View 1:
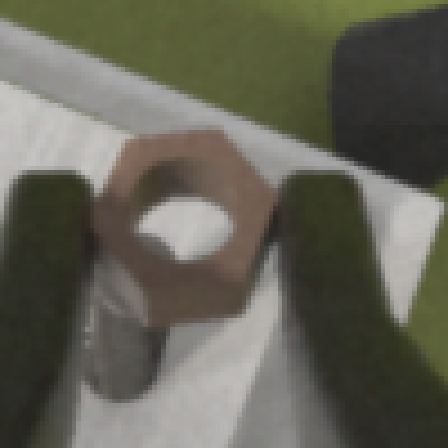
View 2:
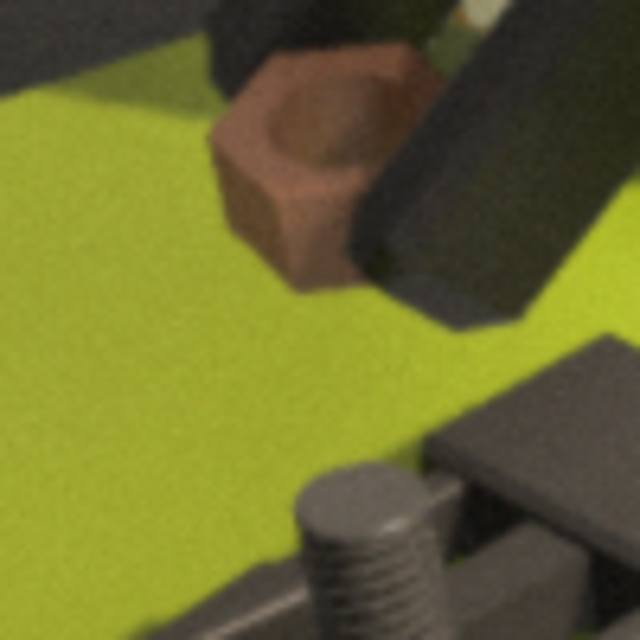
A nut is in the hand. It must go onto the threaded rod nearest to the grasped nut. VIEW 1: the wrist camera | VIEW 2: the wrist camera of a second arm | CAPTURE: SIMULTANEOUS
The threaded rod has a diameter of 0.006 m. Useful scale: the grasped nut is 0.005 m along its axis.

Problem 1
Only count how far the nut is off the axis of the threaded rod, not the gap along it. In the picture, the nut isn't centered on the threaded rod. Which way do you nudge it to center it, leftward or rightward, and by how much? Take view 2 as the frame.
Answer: Leftward, 2.2 mm
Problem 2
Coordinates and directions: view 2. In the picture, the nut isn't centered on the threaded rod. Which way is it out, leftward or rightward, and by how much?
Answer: Rightward, 2.2 mm
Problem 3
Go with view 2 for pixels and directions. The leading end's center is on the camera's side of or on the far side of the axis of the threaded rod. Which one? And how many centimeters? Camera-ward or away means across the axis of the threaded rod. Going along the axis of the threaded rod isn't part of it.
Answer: far side, 0.28 cm
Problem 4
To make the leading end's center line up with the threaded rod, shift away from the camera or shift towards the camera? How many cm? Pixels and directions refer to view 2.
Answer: towards, 0.28 cm
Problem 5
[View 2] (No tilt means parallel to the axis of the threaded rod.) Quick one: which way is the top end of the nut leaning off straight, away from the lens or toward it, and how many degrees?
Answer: Toward the lens, 8°
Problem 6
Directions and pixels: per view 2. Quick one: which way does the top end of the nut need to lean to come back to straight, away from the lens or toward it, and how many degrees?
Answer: Away from the lens, 8°
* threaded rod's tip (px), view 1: [137, 272]
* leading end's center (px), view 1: [185, 247]
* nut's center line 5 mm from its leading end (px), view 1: [182, 208]
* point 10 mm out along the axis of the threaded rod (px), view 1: [149, 210]
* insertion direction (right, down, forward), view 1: [-0.10, 0.60, 0.79]
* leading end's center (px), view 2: [361, 218]
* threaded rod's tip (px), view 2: [359, 497]
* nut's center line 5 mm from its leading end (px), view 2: [342, 122]
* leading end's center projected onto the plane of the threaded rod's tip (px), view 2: [402, 453]
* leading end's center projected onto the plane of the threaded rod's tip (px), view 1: [168, 318]
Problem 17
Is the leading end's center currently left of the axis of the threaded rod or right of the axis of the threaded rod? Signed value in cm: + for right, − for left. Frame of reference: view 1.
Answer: +0.26
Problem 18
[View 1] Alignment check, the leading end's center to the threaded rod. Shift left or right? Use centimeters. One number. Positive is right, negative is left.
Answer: -0.26
